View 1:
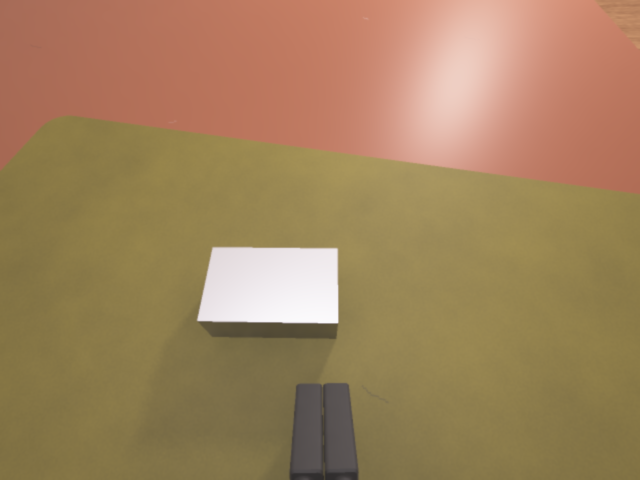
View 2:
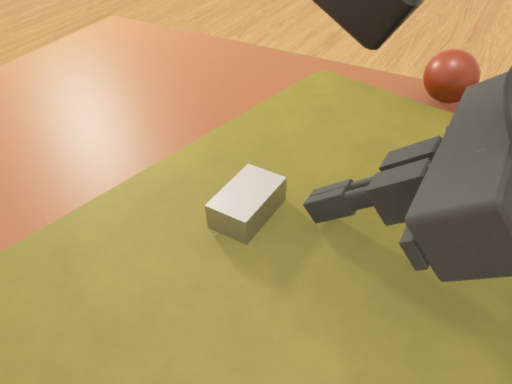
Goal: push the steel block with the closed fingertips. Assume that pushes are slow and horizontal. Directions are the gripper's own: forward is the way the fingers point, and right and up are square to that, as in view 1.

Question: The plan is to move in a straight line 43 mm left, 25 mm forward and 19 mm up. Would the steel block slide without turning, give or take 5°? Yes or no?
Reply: No
